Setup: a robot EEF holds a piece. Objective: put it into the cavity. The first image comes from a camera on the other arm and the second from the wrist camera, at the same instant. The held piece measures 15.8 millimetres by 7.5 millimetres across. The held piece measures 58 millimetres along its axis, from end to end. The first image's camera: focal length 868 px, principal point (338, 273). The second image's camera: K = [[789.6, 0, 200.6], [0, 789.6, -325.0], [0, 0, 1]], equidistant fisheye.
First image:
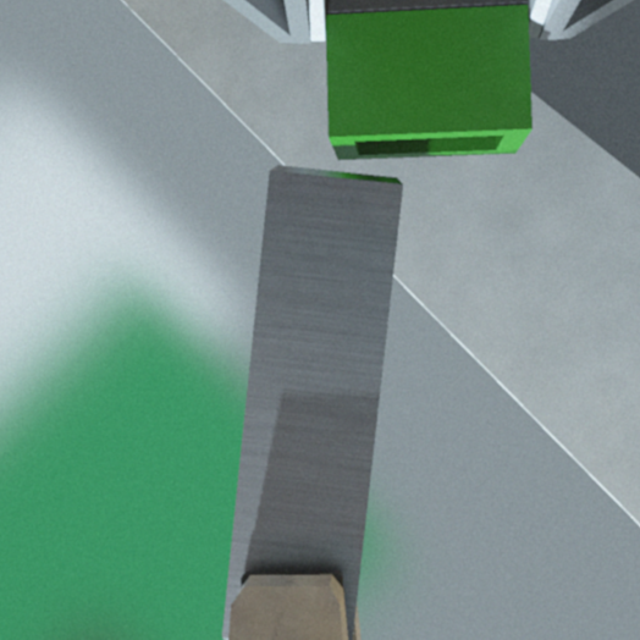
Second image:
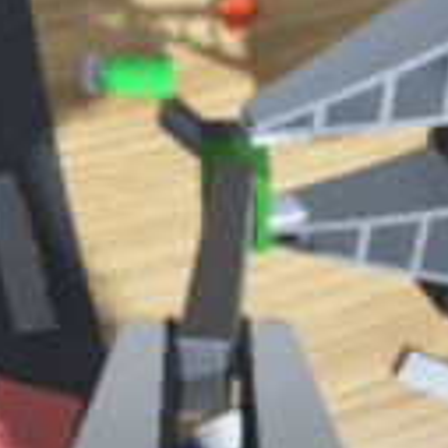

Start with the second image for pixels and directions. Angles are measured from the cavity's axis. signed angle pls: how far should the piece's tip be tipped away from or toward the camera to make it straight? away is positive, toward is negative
-8°

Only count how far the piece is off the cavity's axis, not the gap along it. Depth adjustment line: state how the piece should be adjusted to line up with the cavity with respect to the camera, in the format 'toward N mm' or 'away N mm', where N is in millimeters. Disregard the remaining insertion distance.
away 10.8 mm

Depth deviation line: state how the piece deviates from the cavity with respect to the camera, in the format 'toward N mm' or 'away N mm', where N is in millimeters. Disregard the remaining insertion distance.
toward 10.8 mm

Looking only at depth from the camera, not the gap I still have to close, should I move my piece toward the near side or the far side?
Toward the far side.

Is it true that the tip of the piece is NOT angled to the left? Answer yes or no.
yes

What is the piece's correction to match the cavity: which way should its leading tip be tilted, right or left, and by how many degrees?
Left, 6 degrees

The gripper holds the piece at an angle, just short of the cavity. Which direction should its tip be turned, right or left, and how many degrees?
Left, 6 degrees
